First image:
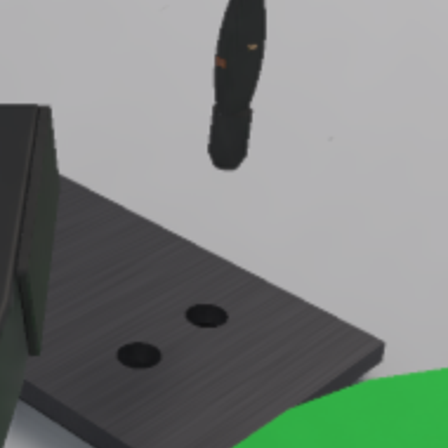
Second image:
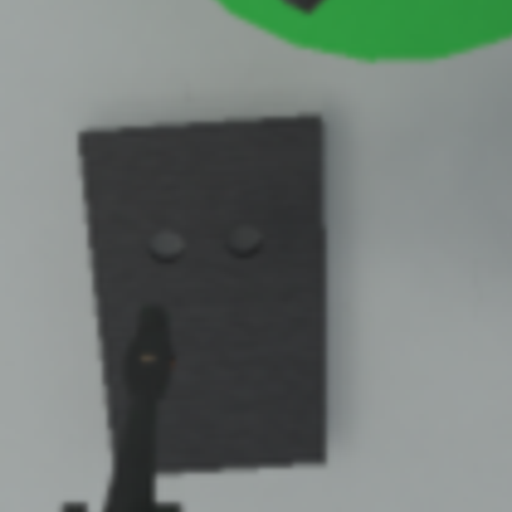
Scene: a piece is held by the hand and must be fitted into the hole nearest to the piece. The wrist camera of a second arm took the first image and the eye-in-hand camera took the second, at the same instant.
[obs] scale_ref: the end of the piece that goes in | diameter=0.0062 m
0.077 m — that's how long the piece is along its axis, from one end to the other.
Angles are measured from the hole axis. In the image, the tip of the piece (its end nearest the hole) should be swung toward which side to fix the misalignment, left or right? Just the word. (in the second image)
left

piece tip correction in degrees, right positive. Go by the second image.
-3

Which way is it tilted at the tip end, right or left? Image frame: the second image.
right

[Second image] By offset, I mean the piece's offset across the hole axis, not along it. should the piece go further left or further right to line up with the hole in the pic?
further right

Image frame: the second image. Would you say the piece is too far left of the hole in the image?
Yes

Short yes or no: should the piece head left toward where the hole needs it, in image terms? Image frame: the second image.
No
